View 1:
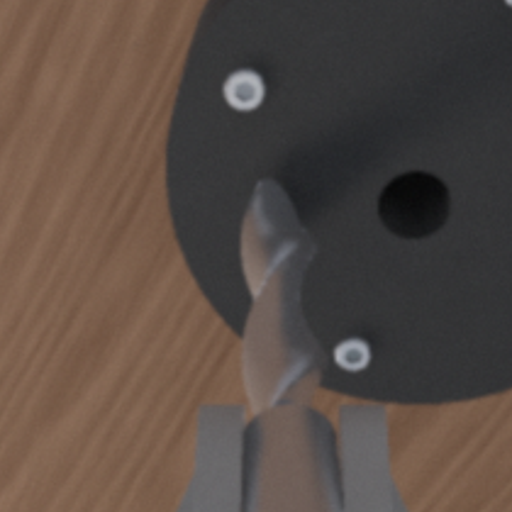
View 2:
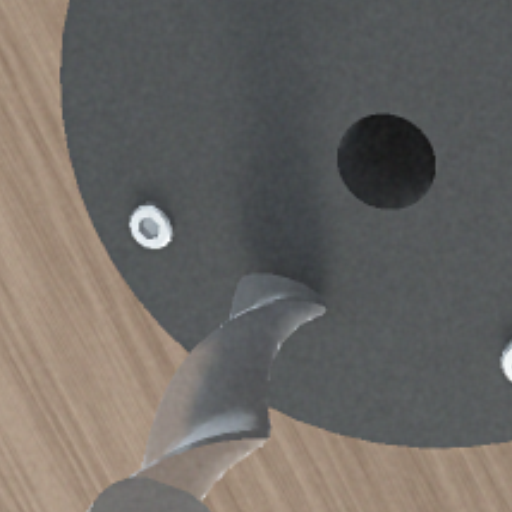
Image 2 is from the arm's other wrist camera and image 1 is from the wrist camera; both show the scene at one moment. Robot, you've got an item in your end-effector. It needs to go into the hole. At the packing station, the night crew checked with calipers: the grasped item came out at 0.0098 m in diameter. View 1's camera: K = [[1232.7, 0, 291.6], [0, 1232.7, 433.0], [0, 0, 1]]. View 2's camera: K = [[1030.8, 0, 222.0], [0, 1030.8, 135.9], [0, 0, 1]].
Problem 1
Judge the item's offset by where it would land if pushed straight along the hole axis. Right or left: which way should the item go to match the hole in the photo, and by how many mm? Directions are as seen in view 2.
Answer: Right, 10.0 mm

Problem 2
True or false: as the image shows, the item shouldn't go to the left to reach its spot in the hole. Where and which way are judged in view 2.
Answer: True

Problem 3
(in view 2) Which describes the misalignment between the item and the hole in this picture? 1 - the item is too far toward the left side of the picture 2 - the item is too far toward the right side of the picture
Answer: 1

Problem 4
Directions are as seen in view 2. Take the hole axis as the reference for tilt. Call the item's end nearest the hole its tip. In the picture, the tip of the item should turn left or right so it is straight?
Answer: right

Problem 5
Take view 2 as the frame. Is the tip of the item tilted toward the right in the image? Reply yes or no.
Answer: no

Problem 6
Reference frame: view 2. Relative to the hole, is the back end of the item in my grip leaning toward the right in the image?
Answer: Yes

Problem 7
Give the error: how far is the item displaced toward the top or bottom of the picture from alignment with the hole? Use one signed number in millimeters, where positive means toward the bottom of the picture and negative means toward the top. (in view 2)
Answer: +15.7 mm

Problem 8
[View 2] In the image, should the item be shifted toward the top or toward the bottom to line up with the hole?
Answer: Toward the top
